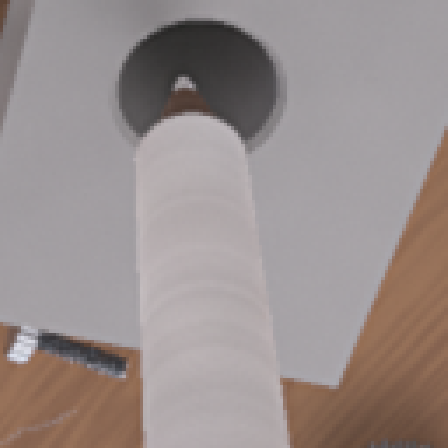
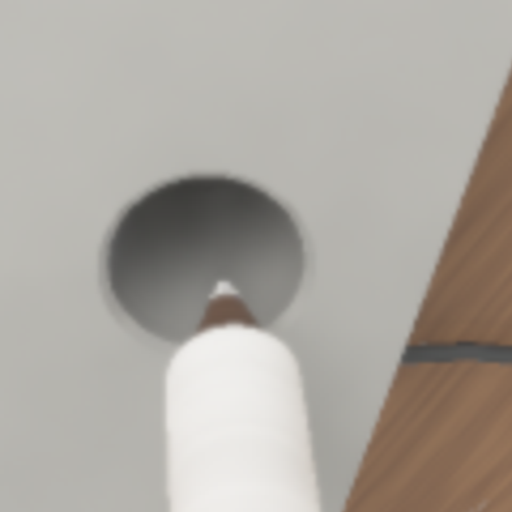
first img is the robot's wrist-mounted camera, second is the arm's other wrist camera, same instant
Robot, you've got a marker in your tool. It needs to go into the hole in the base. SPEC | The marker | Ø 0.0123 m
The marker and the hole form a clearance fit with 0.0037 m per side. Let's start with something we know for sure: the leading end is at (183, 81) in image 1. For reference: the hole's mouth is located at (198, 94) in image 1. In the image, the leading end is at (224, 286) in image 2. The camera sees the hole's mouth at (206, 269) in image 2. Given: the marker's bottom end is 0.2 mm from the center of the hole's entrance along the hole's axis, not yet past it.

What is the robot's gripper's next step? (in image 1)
It's lined up and straight, so push it straight in.
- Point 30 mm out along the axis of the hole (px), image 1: (214, 242)
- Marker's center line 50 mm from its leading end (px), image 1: (208, 357)
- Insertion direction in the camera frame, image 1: [-0.01, -0.47, 0.88]
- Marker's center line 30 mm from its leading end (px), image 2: (240, 465)
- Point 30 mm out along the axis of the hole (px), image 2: (219, 446)
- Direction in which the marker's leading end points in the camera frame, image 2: [-0.01, -0.47, 0.88]
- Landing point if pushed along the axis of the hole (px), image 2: (224, 285)
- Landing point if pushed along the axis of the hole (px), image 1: (183, 80)
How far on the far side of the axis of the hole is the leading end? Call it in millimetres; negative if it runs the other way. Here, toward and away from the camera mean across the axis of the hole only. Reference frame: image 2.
2
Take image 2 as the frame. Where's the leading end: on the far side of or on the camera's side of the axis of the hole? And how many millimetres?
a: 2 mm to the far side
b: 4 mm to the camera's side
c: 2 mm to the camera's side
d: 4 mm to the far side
a
